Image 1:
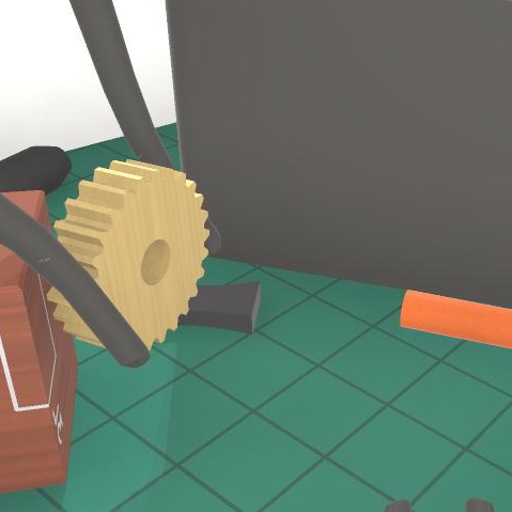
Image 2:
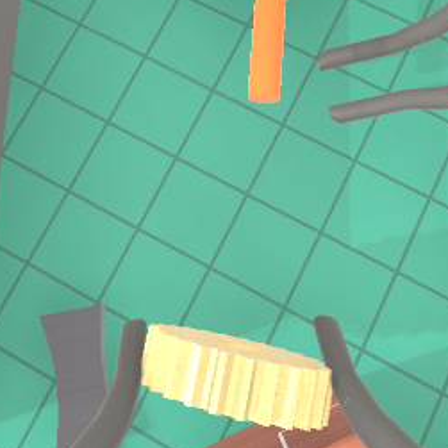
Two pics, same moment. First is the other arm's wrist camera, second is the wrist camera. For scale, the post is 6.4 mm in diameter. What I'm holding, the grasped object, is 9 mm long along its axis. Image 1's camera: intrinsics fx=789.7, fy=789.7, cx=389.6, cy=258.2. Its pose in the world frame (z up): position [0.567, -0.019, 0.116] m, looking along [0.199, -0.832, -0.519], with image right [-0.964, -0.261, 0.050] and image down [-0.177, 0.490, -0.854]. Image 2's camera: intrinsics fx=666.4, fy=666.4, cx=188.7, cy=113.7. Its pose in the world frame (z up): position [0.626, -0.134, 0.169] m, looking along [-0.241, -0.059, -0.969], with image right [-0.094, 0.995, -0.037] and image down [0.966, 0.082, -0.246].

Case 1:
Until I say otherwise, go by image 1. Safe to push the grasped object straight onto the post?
Not yet. Tilt the grasped object's rear end 3° down in the image and 6° toward the camera, pivoting on its leading end. Shift the grasped object 1 mm toward the camera. Then slide it straight on.
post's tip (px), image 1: (404, 308)
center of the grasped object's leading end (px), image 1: (156, 262)
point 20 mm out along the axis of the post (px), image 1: (294, 286)
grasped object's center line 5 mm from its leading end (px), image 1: (133, 256)
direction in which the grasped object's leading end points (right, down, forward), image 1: [0.93, 0.22, -0.30]
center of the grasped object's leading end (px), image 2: (241, 346)
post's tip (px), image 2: (263, 98)
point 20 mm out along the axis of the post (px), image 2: (256, 198)
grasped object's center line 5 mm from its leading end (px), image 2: (235, 374)
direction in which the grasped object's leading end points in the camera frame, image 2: [0.21, -0.95, 0.22]
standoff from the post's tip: 47 mm
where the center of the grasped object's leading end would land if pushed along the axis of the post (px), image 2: (258, 100)
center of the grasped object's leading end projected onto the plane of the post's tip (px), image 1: (405, 311)
